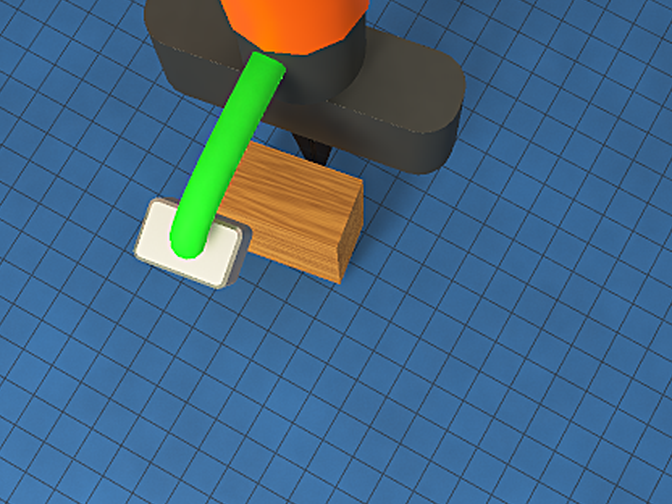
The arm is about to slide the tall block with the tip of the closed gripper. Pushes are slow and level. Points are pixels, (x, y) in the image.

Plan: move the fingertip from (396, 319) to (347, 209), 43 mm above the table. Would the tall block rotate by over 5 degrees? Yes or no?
Yes
